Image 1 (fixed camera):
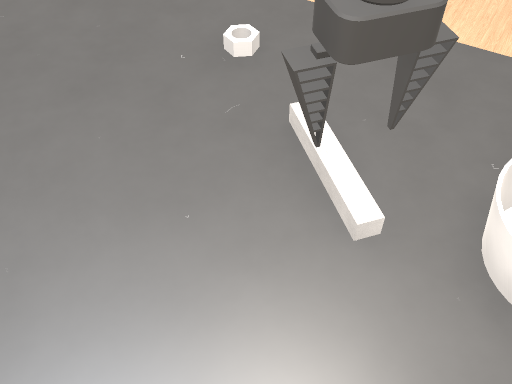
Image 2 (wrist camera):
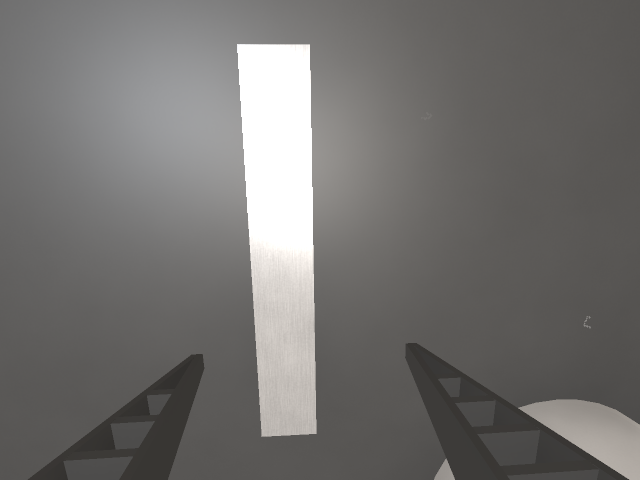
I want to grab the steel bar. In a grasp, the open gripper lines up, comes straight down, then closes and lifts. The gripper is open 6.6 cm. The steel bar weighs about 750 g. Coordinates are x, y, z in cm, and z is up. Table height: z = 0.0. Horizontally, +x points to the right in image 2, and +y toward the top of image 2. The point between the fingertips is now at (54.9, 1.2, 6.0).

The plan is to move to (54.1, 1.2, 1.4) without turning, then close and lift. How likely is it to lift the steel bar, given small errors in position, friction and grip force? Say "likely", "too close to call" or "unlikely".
likely

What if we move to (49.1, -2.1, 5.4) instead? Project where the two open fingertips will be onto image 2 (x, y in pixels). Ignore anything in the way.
(46, 439) and (236, 427)

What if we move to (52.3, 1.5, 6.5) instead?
(111, 364) and (328, 352)

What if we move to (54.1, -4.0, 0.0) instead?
(224, 384) and (353, 377)
